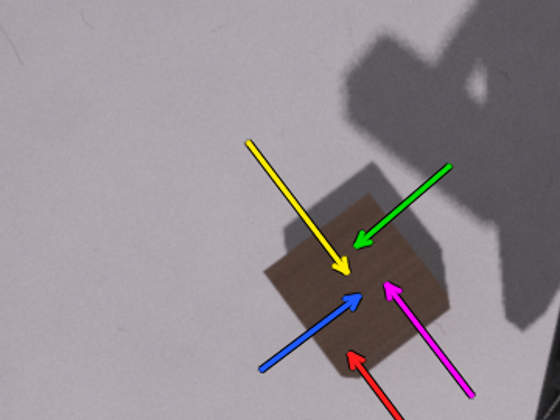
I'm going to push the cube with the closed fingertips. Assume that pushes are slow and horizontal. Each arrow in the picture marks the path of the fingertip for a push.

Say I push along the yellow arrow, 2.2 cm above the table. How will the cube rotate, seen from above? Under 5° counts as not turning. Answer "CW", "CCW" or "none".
none
